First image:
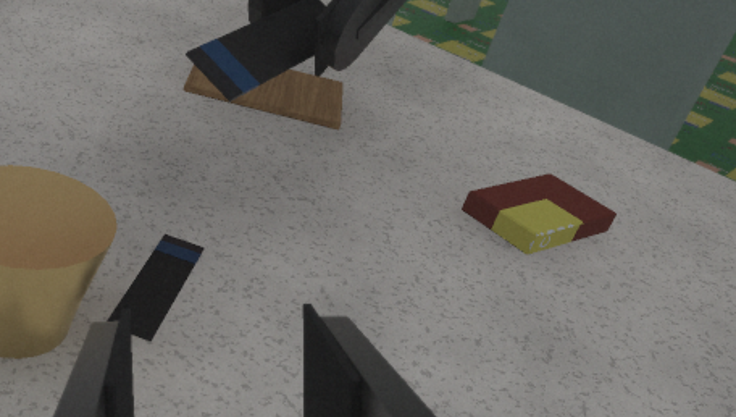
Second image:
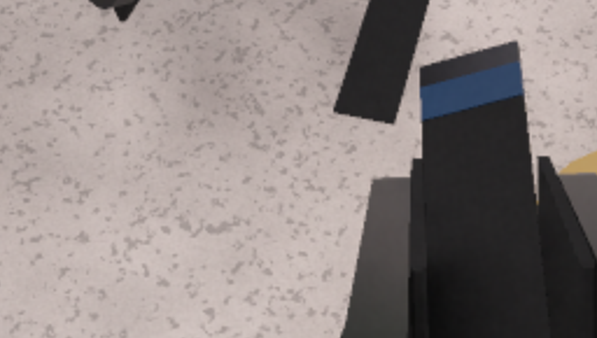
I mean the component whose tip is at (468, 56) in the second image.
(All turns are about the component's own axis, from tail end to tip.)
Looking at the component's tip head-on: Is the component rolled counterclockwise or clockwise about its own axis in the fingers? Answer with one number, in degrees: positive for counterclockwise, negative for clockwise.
-18
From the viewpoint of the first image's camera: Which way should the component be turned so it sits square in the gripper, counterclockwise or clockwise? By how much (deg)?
18° counterclockwise
